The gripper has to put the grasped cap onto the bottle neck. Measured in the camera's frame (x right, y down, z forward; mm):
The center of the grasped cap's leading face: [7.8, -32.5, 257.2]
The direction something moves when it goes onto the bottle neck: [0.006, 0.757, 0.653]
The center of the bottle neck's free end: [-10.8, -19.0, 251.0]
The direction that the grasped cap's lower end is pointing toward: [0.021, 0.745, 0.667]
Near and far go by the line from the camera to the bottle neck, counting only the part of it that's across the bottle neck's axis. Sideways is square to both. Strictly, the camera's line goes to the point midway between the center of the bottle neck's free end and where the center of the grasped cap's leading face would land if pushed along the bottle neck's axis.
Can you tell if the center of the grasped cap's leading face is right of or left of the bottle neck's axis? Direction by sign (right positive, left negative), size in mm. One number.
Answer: 19

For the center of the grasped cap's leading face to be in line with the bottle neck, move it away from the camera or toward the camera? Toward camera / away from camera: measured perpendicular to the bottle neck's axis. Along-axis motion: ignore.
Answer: toward

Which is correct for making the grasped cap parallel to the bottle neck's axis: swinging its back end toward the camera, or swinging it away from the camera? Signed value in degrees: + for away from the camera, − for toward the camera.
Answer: 1

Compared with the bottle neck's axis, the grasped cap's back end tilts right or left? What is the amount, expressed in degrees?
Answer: left, 1°
